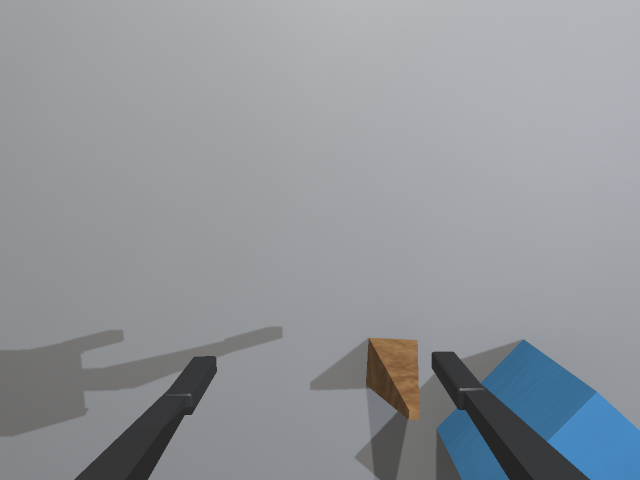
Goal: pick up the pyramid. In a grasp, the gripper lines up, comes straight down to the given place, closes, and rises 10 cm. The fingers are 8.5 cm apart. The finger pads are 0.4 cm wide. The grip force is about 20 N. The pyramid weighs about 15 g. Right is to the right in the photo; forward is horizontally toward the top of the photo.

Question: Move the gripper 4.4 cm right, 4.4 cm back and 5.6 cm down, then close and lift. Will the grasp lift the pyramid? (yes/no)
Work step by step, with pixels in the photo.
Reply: Open fingertips: [326, 402] and [485, 399]
Their height above the table: 4.7 cm
Way in: clear.
The fingers overlap it by 2.1 cm from their tips.
Width at the pads: 1.2 cm
Once gripped, the pads press on it about 10° from head-on.
Weight: about 15 g
Center of mass: [396, 375], 0.3 cm horizontally from the middle of where it's gripped
The pads can hold that.
Answer: yes

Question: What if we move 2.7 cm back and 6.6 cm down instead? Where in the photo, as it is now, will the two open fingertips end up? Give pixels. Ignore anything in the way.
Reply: [246, 364] and [399, 361]

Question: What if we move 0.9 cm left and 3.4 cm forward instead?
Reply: [190, 279] and [409, 275]

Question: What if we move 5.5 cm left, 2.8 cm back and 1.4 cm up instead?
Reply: [62, 450] and [290, 445]

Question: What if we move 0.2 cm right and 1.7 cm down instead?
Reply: [229, 348] and [424, 344]
